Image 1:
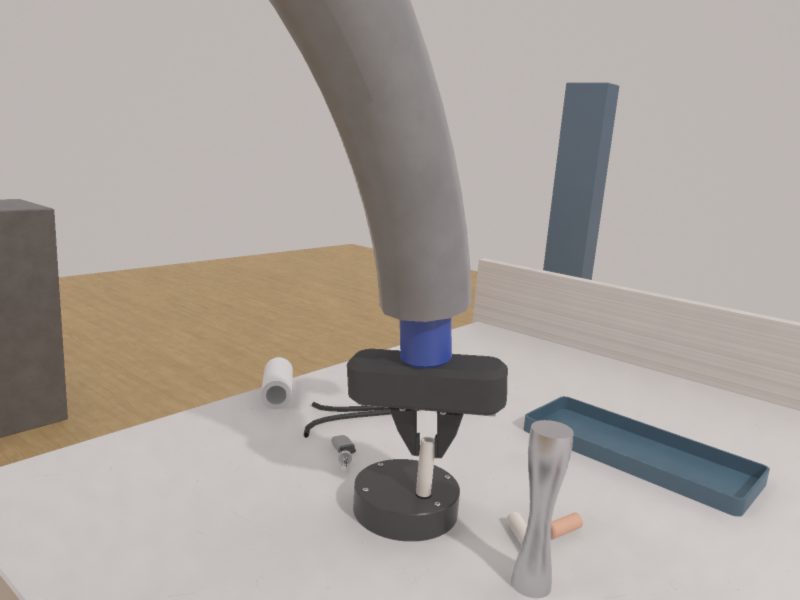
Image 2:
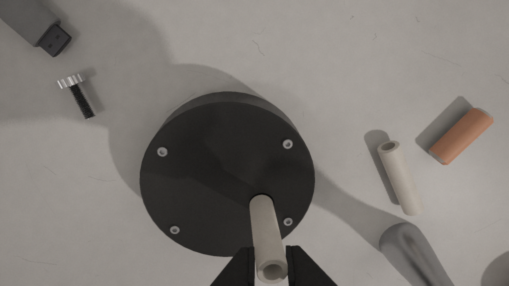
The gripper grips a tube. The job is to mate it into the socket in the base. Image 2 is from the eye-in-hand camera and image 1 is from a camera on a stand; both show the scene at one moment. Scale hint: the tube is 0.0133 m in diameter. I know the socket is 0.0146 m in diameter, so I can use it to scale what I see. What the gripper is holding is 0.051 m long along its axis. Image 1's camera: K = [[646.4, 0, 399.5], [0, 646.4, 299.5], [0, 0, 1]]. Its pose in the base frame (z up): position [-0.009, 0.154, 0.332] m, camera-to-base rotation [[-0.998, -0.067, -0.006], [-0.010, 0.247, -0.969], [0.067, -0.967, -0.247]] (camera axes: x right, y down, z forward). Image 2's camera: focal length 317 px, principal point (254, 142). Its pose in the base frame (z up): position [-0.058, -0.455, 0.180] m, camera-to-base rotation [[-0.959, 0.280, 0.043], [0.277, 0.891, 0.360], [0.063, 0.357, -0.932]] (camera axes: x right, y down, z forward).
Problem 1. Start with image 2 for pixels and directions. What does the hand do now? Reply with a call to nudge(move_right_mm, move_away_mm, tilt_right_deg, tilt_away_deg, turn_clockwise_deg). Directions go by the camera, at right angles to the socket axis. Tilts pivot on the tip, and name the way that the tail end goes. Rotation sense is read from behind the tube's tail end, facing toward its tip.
nudge(0.3, 0.2, -1, 0, 0)
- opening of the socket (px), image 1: (423, 494)
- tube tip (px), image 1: (423, 492)
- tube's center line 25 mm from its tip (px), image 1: (425, 467)
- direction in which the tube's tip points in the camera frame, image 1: [-0.08, 0.97, 0.24]
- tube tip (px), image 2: (261, 205)
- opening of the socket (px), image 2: (261, 204)
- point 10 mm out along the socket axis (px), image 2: (263, 214)
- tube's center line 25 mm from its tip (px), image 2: (265, 232)
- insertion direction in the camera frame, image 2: [-0.06, -0.36, 0.93]
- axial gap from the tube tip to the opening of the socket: 0.001 m
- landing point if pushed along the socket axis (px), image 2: (261, 203)
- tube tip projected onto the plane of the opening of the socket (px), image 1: (423, 494)
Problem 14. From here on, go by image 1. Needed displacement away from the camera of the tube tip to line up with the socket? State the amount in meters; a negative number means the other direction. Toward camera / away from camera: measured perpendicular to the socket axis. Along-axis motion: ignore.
0.000
